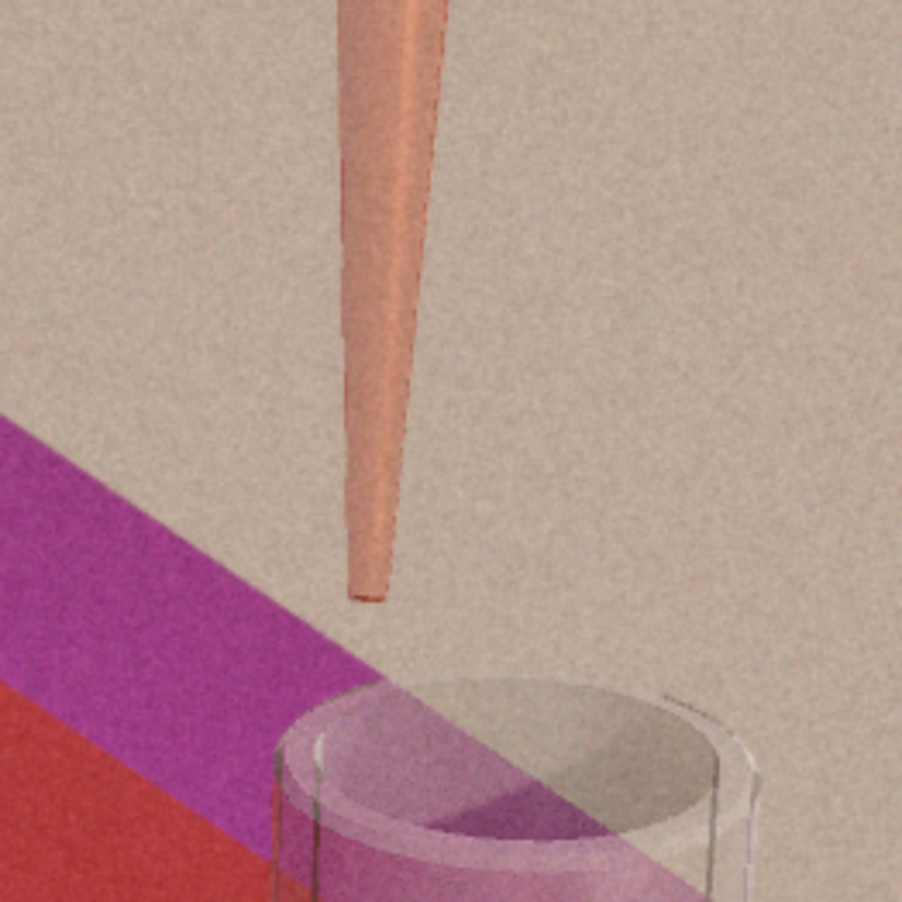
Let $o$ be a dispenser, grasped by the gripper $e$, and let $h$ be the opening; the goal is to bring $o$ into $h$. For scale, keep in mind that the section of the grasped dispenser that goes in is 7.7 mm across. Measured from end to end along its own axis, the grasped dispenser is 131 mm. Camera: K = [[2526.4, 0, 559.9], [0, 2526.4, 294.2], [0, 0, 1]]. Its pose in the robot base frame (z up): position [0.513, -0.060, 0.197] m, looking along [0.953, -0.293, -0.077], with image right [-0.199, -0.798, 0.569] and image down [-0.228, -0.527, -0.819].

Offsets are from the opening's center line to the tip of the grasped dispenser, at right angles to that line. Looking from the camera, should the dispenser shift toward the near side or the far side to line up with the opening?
Near side
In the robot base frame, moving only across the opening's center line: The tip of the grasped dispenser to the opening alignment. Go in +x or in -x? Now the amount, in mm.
11.7 mm -x
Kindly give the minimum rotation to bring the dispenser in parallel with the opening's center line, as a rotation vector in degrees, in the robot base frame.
[-2, -10, 6]
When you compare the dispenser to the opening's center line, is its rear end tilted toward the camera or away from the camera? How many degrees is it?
12° away
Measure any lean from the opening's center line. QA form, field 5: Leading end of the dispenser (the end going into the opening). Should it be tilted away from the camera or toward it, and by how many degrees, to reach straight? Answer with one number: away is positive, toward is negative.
12°
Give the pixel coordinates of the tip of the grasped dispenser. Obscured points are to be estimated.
(367, 599)
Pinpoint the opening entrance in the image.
(518, 752)
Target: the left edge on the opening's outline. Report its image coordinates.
(315, 746)
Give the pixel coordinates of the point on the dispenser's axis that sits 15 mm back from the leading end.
(383, 217)
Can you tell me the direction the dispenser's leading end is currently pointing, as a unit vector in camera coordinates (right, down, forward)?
[-0.04, 1.00, 0.02]
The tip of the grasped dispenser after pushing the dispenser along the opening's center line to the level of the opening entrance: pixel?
(366, 637)
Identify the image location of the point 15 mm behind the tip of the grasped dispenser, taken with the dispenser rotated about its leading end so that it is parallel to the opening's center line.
(380, 224)
